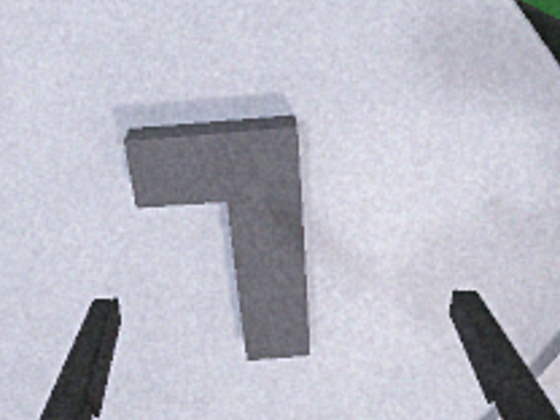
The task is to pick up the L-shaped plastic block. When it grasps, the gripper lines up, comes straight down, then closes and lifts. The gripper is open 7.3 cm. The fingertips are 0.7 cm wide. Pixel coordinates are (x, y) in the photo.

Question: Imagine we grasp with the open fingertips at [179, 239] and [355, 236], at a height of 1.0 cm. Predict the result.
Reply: It's held firmly, and lifts cleanly.
